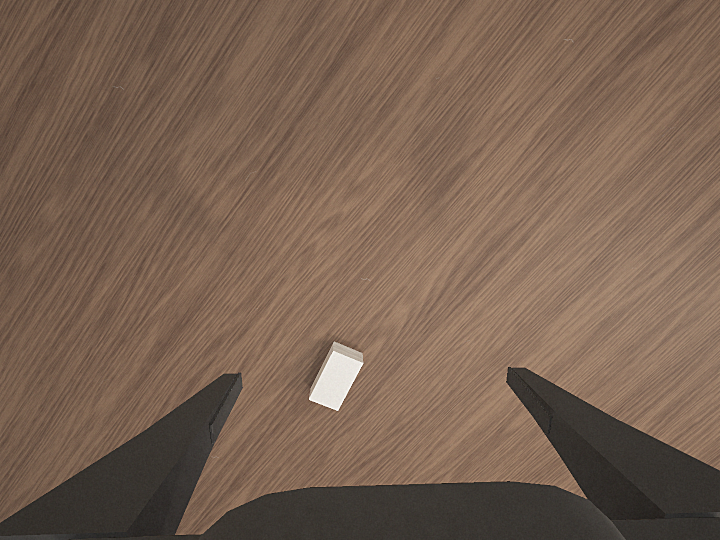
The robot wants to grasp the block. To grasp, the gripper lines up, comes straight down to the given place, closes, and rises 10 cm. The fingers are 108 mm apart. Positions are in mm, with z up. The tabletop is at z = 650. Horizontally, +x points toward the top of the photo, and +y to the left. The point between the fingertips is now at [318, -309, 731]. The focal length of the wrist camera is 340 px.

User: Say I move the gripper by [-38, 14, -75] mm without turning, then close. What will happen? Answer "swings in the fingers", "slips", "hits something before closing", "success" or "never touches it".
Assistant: success

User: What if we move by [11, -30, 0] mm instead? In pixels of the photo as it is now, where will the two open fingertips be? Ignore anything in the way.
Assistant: [316, 354] and [582, 348]

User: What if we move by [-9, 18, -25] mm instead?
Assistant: [222, 366] and [445, 362]

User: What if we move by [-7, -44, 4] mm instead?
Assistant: [352, 397] and [615, 391]

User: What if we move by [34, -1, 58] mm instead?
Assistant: [148, 394] and [647, 383]

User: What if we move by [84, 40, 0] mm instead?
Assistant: [97, 160] and [418, 159]

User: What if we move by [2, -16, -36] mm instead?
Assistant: [295, 334] and [506, 331]

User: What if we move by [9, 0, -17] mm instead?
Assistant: [251, 340] and [492, 336]

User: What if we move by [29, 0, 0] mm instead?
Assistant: [235, 312] and [515, 308]
